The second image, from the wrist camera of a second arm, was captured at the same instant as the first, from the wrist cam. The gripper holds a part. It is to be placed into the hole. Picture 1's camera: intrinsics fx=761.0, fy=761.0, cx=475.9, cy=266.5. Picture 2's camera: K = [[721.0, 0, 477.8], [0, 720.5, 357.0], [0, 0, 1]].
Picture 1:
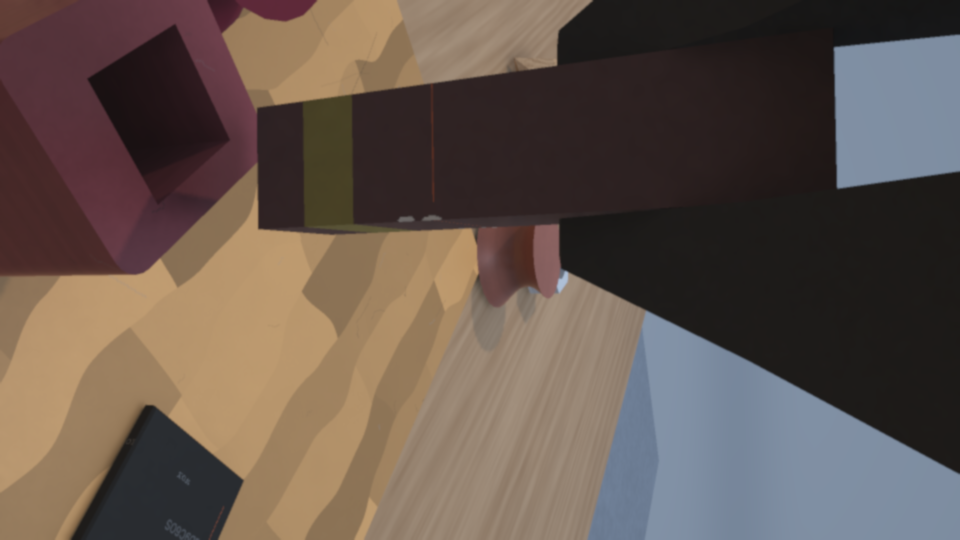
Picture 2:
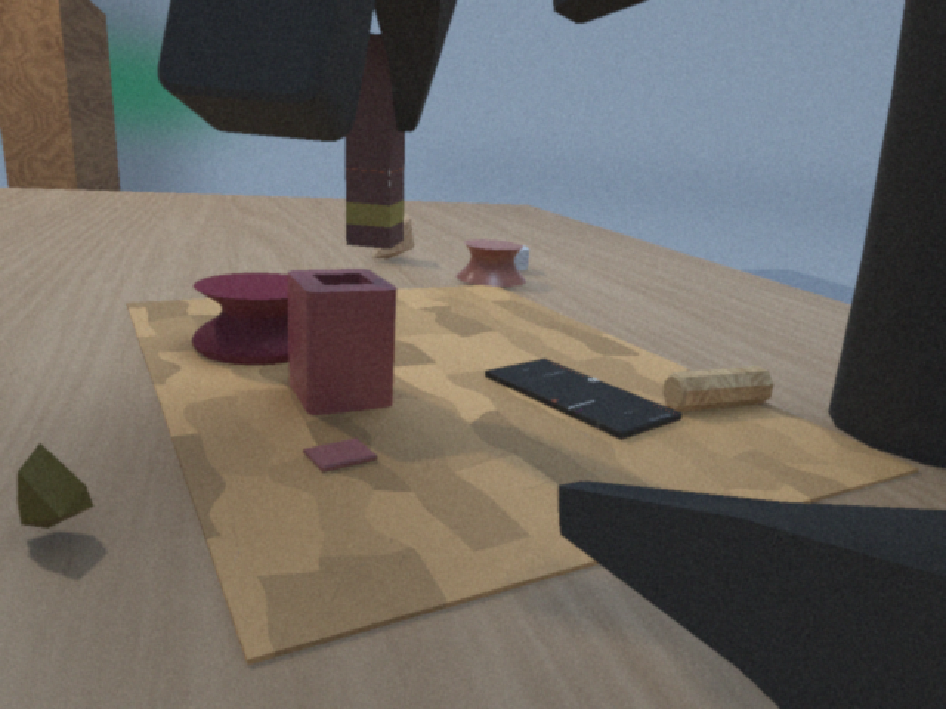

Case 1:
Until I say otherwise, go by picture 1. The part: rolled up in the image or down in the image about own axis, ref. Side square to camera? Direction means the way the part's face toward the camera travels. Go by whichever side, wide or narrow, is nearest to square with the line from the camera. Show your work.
Across its tip, its midline runs from [295, 118] to [296, 232]
Square to the camera, that would run from [289, 117] to [302, 231]
So it's rolled about 10° up in the image
Answer: up

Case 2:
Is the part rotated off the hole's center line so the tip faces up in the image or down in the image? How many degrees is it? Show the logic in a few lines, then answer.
Tip at [296, 175]
50 mm back along its center line: [600, 148]
If it were straight, that would be at [605, 153]
The difference has a component of 6.1 px up in the image
At about 7.56 px/mm, that's 6.1 / 7.56 = 0.8 mm
Its tail end leans asin(0.8 / 50) = 1° that way, so its tip points down in the image
Answer: down, 1°

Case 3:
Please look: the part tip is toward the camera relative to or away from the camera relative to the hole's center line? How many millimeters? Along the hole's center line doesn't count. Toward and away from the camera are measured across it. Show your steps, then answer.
Picture 1: tip at [296, 175], hole at [166, 112]
Picture 2: tip at [375, 242], hole at [342, 278]
Let g be the gap along the axis, d the offset away from picture 1's camera, and s the offset downward in picture 1
s ≈ 11.3 mm
In picture 1 it looks 17.1 mm out along the axis: 0.73 g + 0.69 d - 0.04 s = 17.1
In picture 2 it looks 15.1 mm out along the axis: 0.98 g + 0.21 d - 0.03 s = 15.1
Solving: g = 13.3 mm, d = 11.3 mm
Answer: away, 11.3 mm

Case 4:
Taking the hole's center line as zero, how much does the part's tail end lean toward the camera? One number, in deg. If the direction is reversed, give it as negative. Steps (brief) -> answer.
If it were straight, the part would be seen about 55° from end-on
It's seen about 52° from end-on
Its tail end leans 55 - 52 = 3° toward the camera, so its tip points away from the camera
Answer: 3

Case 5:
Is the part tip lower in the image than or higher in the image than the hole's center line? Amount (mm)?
lower, 11.3 mm

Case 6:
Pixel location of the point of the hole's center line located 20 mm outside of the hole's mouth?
[276, 99]

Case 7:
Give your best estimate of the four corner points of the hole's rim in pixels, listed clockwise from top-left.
[87, 78], [175, 23], [230, 140], [157, 205]

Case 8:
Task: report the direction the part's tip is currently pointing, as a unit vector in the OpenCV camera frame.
[-0.90, 0.02, 0.43]

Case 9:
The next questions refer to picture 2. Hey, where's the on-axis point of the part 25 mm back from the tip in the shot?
[375, 180]

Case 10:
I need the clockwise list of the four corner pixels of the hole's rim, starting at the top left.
[311, 274], [359, 273], [374, 283], [324, 285]

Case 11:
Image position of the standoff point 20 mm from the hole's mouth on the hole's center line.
[343, 228]

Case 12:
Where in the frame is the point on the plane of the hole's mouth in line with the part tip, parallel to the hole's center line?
[374, 275]

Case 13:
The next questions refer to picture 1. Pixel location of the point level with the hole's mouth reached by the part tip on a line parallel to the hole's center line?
[229, 180]
